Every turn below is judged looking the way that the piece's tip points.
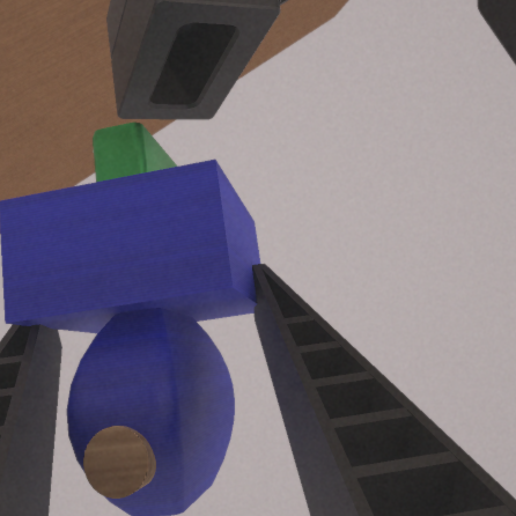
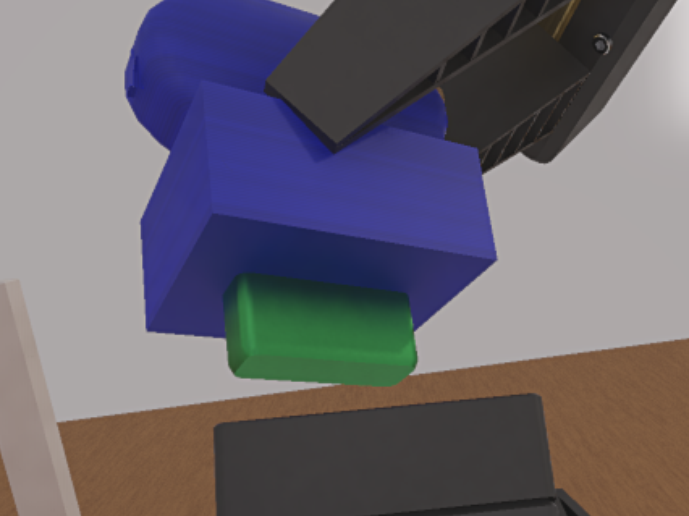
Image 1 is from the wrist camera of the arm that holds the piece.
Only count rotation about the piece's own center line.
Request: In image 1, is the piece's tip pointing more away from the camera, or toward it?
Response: away
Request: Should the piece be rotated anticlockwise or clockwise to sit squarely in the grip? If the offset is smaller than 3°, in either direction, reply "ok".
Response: clockwise
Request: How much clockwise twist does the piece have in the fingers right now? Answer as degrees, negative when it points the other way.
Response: -15
